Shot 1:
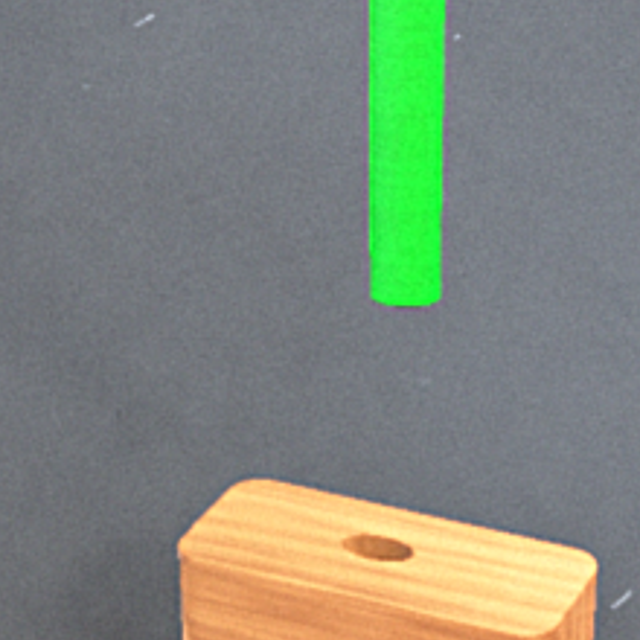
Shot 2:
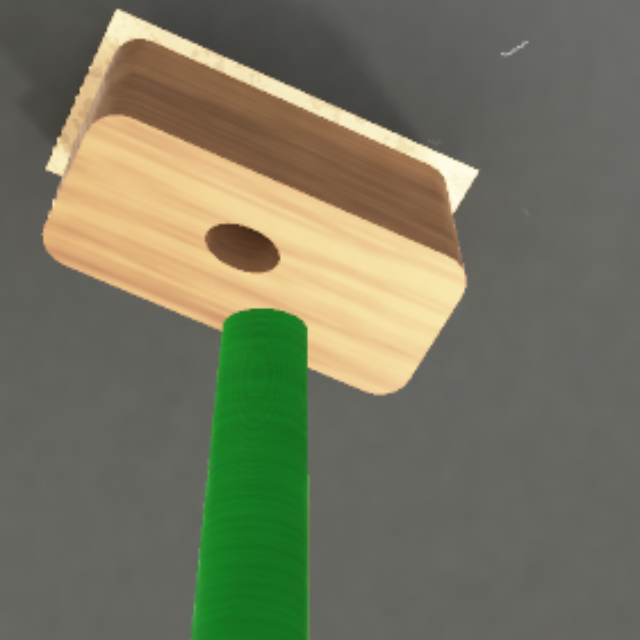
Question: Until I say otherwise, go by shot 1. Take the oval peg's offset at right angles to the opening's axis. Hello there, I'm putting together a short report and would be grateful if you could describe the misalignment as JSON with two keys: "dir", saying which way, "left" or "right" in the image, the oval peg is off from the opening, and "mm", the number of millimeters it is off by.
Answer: {"dir": "right", "mm": 4.3}

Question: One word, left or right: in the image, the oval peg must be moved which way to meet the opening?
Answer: left

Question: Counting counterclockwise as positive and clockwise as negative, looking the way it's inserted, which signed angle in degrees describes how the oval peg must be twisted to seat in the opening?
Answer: -23°

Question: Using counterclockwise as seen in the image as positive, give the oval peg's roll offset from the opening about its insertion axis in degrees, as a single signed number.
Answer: 23

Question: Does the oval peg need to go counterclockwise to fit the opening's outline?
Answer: No

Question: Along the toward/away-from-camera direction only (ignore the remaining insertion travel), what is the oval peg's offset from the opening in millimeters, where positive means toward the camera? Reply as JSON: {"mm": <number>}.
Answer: {"mm": -10.6}
